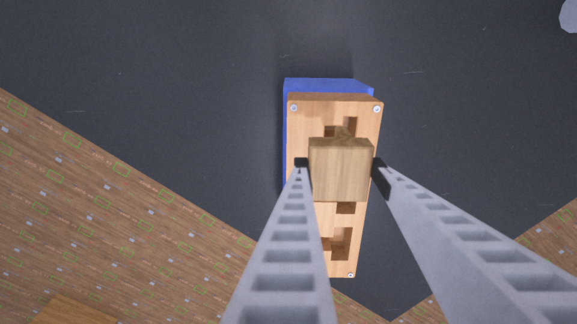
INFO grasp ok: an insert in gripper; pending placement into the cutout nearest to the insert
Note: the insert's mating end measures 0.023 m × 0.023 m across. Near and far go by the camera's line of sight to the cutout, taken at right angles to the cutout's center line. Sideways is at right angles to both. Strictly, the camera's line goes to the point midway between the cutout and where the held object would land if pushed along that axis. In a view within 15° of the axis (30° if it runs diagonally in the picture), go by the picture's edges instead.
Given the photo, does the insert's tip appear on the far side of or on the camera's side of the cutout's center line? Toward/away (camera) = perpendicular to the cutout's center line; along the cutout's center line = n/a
Camera's side

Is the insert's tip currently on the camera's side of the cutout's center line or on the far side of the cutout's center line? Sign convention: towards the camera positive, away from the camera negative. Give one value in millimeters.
10.1

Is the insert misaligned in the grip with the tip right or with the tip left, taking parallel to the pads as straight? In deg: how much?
Right, 1.8°
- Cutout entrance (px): (340, 132)
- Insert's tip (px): (328, 142)
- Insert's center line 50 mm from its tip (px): (338, 173)
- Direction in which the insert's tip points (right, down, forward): [0.03, -0.41, 0.91]
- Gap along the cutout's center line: 33.7 mm
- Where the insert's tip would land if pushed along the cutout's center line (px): (322, 128)
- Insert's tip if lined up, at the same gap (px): (348, 146)
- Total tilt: 1.4°
